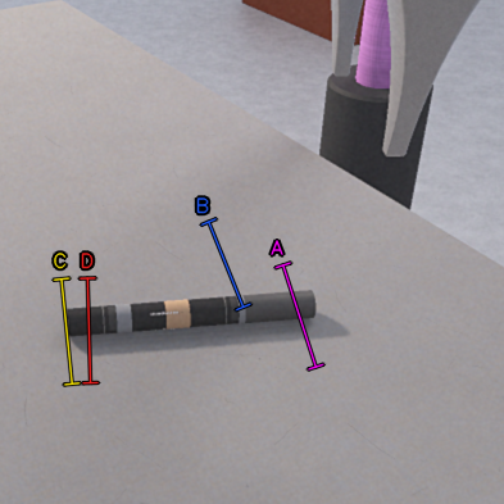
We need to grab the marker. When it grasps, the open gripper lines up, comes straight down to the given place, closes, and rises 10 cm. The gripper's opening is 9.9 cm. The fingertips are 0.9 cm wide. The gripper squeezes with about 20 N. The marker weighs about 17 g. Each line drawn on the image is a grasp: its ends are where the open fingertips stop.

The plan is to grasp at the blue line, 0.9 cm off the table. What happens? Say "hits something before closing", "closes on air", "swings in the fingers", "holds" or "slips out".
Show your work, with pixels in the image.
Open fingertips: (208, 221) and (243, 307)
Way in: a finger hits the marker at (243, 298).
Answer: hits something before closing
